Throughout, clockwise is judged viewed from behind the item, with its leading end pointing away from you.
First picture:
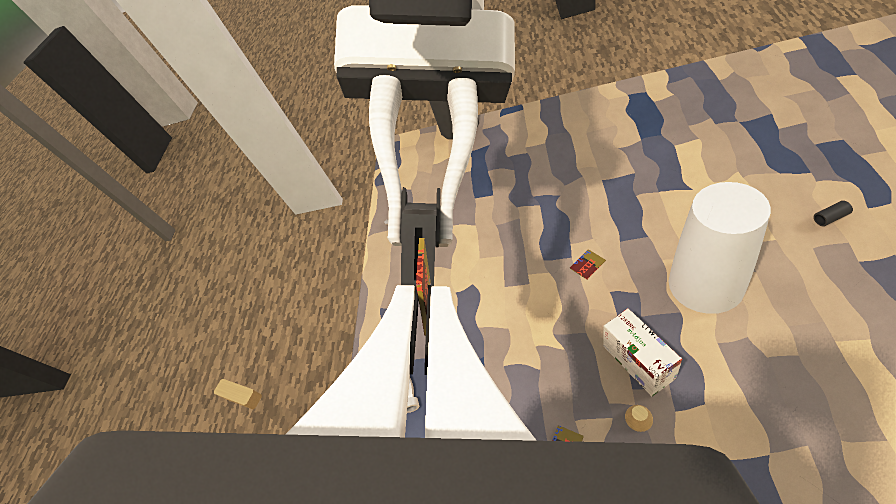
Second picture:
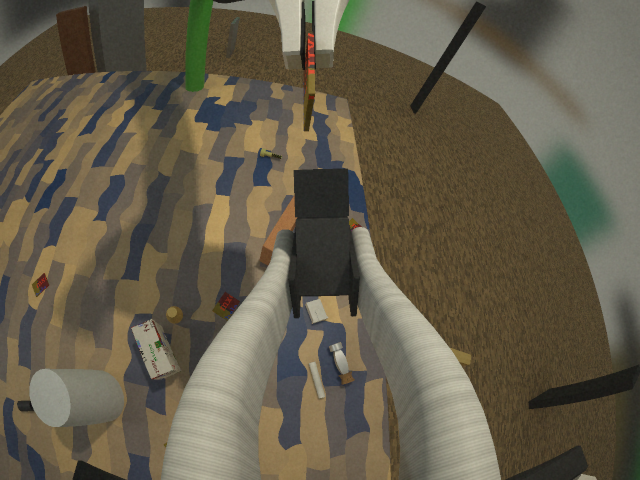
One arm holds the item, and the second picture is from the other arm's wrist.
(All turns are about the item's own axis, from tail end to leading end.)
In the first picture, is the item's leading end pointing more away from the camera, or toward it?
Away
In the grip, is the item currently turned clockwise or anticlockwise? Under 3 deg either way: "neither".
Anticlockwise
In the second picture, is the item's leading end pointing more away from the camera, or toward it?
Toward
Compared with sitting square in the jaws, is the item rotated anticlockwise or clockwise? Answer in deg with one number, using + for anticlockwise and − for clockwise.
8.0
